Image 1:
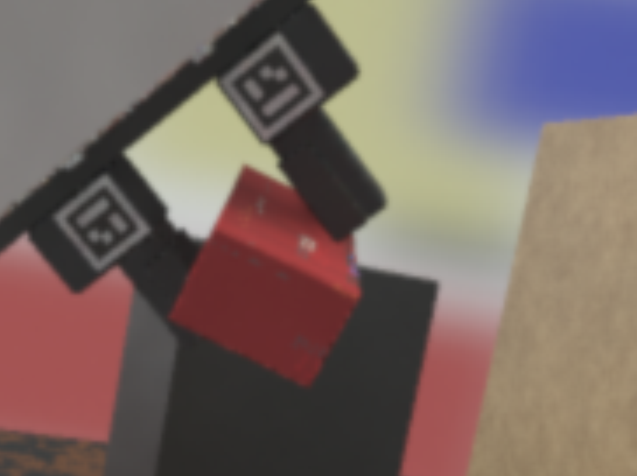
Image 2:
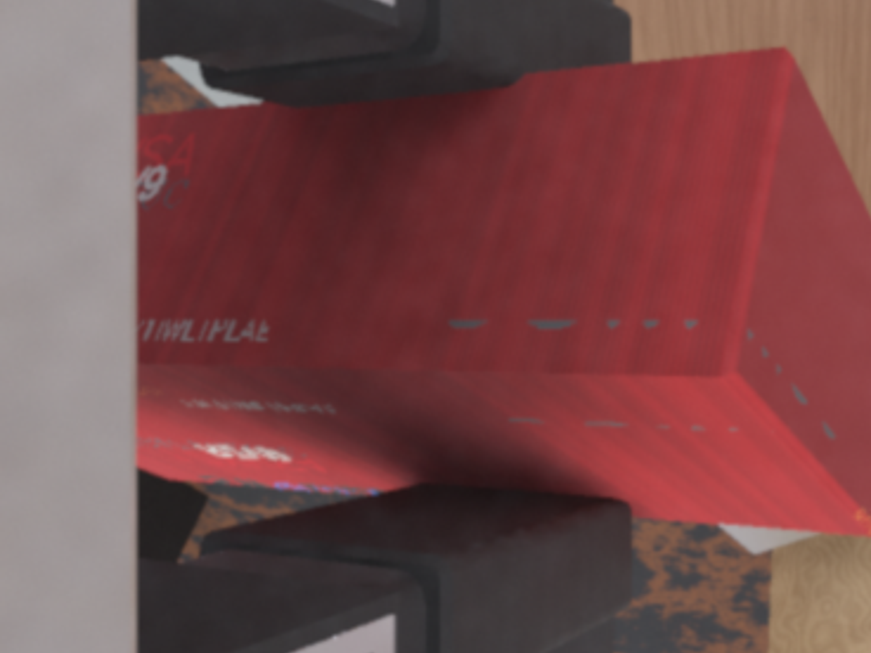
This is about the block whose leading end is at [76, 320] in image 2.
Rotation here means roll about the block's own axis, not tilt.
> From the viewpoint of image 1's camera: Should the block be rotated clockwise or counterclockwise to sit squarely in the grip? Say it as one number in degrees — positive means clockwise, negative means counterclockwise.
+26
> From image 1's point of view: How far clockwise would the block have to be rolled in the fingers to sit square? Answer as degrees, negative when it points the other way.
+26
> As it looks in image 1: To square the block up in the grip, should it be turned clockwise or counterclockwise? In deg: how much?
26° clockwise
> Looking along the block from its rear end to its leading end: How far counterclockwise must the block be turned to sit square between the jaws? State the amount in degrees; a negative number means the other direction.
+26
